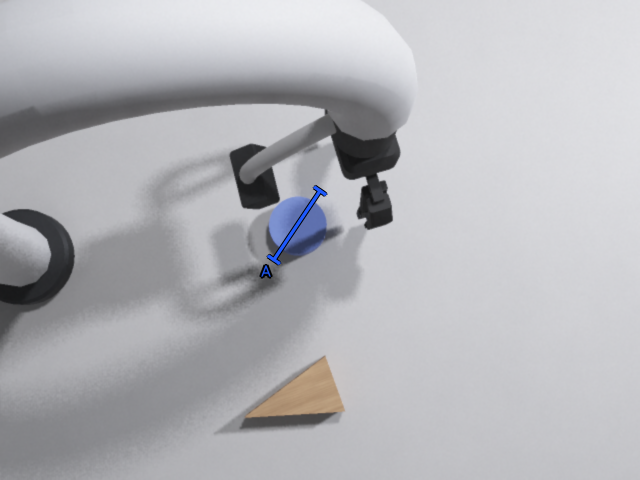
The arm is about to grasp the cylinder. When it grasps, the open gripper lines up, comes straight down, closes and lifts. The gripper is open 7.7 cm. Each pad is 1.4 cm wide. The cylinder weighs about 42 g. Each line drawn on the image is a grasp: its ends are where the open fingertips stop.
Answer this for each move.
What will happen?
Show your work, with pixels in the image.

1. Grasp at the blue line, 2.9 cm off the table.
Open fingertips: [273, 259] and [320, 190]
Way in: clear.
Between the pads: nothing. They close 0.9 cm short of it.
Answer: The fingers miss it, and close on air.
